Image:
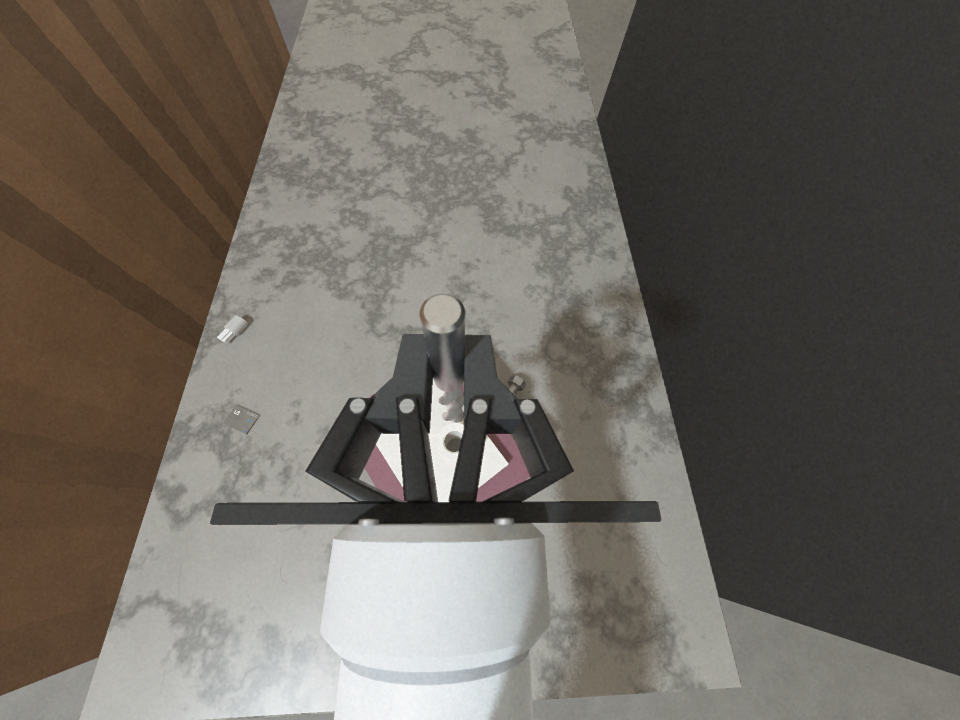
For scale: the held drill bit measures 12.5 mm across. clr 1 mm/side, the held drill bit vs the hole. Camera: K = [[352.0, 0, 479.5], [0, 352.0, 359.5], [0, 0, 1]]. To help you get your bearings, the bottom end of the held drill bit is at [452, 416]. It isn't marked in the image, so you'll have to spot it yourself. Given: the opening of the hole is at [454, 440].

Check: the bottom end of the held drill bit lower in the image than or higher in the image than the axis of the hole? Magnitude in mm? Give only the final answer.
Higher, 5 mm

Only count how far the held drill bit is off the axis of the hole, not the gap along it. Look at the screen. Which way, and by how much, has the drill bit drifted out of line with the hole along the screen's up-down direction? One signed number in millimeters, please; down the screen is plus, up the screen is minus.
-5 mm
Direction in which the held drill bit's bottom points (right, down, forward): [-0.05, 0.39, 0.92]
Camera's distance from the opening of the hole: 24.8 cm

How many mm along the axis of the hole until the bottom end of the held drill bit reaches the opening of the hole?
Hard to tell when looking along the axis: probably 37 to 62 mm. A side view would settle it.
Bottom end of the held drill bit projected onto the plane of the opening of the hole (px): [454, 433]
